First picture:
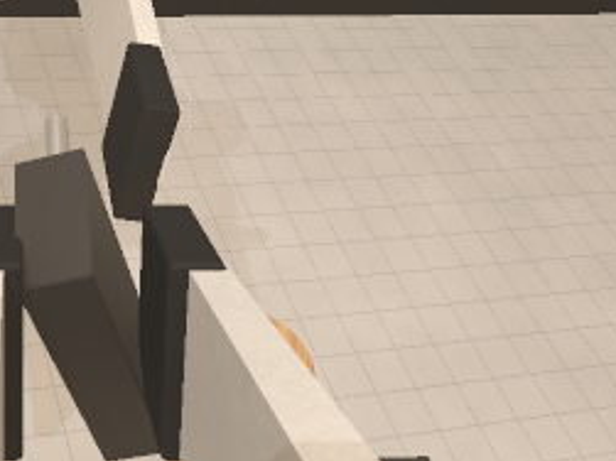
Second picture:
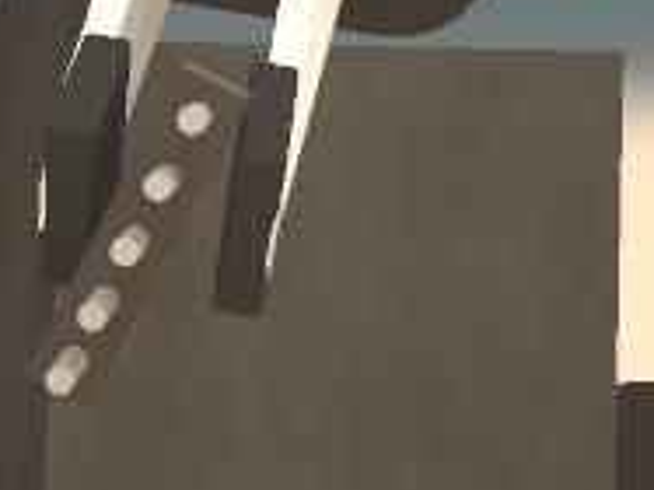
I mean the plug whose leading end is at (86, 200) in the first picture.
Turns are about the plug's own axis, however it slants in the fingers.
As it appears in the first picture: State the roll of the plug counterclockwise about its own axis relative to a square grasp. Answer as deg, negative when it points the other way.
18.0

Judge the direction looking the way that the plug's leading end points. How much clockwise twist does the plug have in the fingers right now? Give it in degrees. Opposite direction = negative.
-18.0

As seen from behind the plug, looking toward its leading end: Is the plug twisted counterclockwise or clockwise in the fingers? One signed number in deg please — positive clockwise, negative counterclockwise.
-18.0

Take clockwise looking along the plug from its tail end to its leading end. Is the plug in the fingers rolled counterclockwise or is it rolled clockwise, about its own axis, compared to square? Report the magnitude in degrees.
counterclockwise, 18.0 degrees
